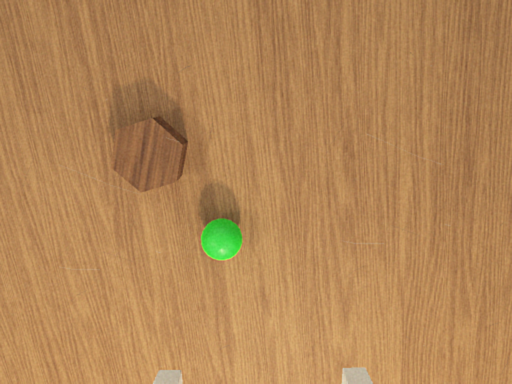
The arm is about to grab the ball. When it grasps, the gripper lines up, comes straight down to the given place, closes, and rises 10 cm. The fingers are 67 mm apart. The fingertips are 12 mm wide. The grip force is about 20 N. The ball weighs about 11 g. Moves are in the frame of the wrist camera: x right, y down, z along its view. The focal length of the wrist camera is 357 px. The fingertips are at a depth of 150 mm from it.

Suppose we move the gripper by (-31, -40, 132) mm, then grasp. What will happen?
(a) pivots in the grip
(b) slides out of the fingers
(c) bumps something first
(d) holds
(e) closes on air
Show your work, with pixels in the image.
Open fingertips: (177, 242) and (261, 241)
Their height above the table: 17 mm
Way in: clear.
The fingers overlap it by 15 mm from their tips.
Width at the pads: 31 mm
Once gripped, the pads press on it about 10° from head-on.
Weight: about 11 g
Center of mass: (221, 239), 2 mm horizontally from the middle of where it's gripped
The pads can hold that.
Answer: d
